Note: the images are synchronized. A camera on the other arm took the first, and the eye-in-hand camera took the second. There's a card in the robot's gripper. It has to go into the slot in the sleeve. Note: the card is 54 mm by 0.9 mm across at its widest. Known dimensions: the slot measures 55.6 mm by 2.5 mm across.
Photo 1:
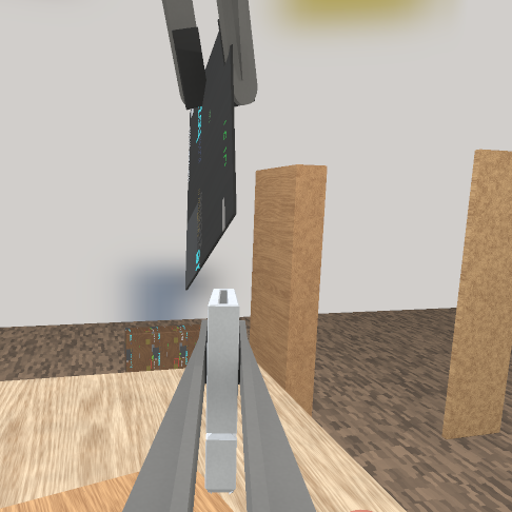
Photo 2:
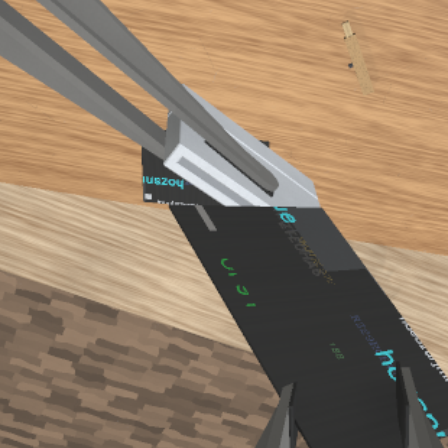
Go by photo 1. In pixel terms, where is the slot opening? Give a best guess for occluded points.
[223, 295]

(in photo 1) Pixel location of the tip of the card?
[206, 258]

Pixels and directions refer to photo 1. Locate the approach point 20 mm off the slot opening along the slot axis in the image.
[225, 235]

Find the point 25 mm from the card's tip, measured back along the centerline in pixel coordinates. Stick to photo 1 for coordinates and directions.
[207, 193]

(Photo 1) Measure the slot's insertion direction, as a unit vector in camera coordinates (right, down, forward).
[-0.02, 1.00, 0.06]

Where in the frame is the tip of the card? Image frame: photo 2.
[252, 206]

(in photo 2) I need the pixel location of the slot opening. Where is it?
[254, 211]

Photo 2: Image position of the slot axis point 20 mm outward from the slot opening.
[259, 244]

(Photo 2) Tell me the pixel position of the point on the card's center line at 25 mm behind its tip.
[292, 266]

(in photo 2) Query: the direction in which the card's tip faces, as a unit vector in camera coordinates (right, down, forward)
[-0.51, -0.74, 0.44]

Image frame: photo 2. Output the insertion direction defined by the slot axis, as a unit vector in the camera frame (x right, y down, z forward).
[-0.18, -0.62, 0.76]

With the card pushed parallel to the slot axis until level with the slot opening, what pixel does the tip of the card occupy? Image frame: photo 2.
[249, 187]

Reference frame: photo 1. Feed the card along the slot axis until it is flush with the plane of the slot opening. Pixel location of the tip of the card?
[206, 296]

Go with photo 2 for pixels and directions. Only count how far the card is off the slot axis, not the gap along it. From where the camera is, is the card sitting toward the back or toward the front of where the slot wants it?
front

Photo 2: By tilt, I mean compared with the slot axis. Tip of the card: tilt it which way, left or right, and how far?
21° to the right

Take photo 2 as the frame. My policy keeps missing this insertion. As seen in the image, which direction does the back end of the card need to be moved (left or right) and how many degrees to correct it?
Left, 21 degrees

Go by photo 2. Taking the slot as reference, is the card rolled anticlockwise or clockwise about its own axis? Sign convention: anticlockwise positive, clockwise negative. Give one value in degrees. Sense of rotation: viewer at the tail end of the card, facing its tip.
18

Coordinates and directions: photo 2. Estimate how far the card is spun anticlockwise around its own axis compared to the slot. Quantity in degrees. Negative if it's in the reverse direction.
18

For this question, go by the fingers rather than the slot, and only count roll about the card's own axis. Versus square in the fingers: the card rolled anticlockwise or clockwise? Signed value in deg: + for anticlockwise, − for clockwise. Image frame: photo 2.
-33

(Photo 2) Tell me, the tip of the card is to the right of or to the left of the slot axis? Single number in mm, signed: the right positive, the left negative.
-0.5

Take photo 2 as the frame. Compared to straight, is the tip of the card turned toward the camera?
Yes

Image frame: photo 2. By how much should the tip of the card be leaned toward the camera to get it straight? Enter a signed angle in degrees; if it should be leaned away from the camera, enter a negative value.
-19°

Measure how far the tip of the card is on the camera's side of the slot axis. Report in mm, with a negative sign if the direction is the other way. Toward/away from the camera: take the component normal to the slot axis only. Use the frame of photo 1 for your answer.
6.2
